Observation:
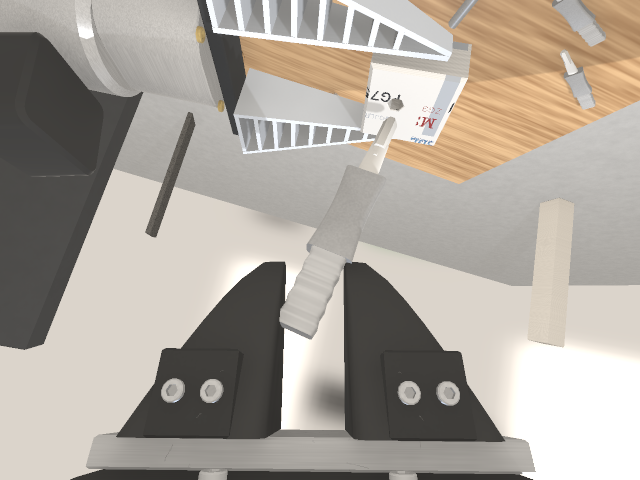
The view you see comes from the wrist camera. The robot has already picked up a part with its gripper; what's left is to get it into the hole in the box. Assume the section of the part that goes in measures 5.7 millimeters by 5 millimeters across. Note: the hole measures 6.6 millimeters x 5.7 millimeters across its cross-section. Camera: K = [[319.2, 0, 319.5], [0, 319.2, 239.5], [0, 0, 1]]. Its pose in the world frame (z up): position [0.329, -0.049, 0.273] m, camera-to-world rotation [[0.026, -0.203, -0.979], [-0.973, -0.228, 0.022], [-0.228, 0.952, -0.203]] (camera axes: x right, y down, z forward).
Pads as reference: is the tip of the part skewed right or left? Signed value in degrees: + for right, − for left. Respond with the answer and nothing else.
23

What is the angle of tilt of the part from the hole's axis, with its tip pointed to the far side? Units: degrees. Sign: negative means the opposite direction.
9

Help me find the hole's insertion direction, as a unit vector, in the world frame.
[-0.13, -0.02, -0.99]

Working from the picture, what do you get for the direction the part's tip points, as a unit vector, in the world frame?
[-0.26, -0.19, -0.95]

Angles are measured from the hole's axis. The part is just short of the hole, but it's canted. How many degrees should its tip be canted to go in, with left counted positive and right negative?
+9°

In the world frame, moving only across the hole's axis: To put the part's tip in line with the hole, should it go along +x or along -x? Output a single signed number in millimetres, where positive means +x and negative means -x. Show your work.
Move right ≈ 0.2 mm, along [0.12, -0.99, 0.00]
Move to the far side ≈ -1.9 mm, along [-0.98, -0.12, 0.13]
x: 0.2 × 0.12 + -1.9 × -0.98 = 1.9 mm
Answer: 1.9

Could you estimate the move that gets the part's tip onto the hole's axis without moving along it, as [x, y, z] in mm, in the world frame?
[1.9, 0.1, -0.3]

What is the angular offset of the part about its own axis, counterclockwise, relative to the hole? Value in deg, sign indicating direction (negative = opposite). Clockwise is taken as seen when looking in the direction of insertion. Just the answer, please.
0

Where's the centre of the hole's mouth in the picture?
[395, 105]

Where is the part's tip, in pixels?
[391, 120]

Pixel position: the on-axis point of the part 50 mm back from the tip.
[345, 219]

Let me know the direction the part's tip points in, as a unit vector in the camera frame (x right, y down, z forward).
[0.40, -0.81, 0.44]

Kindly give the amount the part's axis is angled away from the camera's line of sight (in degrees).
40 degrees

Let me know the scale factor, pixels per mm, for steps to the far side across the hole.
1.9

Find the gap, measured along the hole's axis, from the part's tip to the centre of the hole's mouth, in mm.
6.0 mm

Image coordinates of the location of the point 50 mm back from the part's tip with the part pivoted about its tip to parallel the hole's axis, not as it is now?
[367, 236]

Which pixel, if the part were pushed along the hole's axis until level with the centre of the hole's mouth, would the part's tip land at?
[394, 108]
